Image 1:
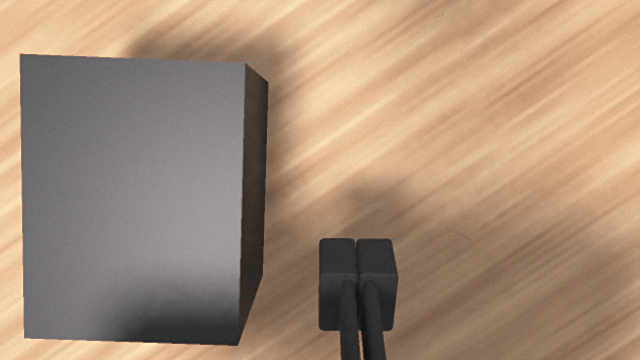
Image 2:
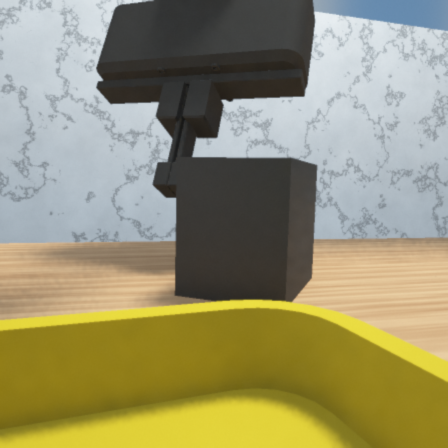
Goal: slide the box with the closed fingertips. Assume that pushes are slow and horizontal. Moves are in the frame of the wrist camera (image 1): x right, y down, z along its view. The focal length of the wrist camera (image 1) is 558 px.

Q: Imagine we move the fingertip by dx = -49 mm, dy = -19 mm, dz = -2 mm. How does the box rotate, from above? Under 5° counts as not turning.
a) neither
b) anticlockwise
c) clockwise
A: a

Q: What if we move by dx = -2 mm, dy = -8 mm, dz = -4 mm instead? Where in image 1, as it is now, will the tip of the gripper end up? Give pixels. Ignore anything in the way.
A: [348, 236]

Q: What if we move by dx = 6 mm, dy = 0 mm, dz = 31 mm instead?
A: [368, 250]
